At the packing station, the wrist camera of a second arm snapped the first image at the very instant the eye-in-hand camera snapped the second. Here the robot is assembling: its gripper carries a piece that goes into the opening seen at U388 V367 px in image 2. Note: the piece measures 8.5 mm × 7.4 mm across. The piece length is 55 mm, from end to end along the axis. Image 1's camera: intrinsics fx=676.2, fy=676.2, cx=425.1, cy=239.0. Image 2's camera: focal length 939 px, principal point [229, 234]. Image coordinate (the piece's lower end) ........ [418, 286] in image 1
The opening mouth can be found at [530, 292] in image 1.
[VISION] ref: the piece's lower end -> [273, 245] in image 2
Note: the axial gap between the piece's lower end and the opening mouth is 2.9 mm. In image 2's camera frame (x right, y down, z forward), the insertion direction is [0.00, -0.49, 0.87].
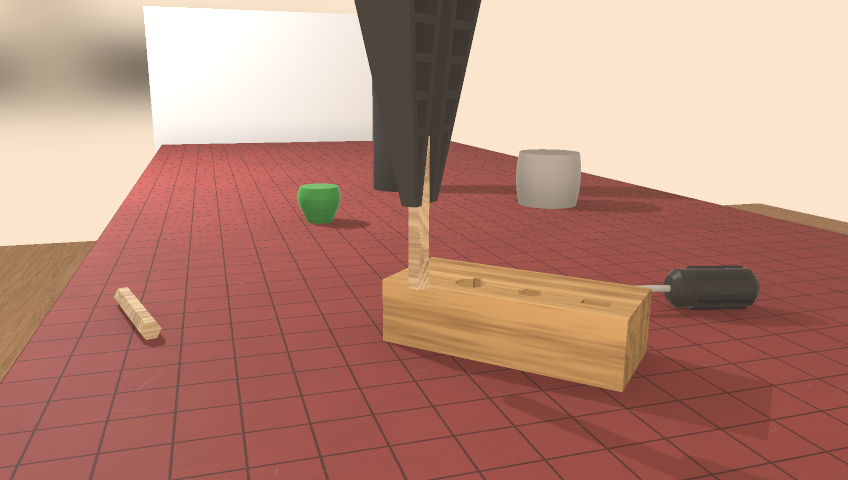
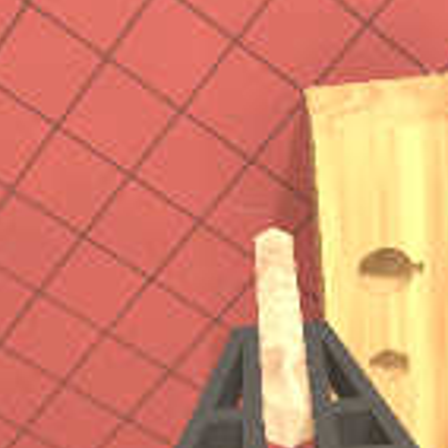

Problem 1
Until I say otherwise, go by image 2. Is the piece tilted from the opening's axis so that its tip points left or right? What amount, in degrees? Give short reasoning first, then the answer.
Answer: Tip at [273, 245]
50 mm back along its center line: [287, 405]
If it were straight, that would be at [287, 405]
The difference has a component of 0.0 px right
At about 6.38 px/mm, that's 0.0 / 6.38 = 0.0 mm
Its back end leans asin(0.0 / 50) = 0° that way
So: 0 degrees

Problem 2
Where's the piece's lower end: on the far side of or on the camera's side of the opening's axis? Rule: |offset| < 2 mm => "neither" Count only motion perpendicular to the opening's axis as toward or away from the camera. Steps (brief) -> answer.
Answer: Image 2: tip at [273, 245], opening at [388, 367]
Image 1: tip at [418, 286], opening at [530, 292]
Let g be the gap along the axis, d the offset away from image 2's camera, and s the offset to the right in image 2
s ≈ -19.5 mm
In image 2 it looks -28.5 mm out along the axis: 0.62 g + 0.78 d + 0.06 s = -28.5
In image 1 it looks -0.1 mm out along the axis: 0.96 g - 0.07 d + 0.29 s = -0.1
Solving: g = 3.1 mm, d = -37.5 mm
So: camera's side

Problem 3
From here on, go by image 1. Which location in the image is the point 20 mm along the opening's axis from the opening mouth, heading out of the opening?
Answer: [532, 240]

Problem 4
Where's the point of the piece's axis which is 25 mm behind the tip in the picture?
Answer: [418, 220]

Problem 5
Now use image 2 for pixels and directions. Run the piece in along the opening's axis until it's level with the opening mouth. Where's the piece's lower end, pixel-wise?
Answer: [273, 238]

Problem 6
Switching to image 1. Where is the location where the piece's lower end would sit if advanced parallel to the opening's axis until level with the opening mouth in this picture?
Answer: [418, 294]
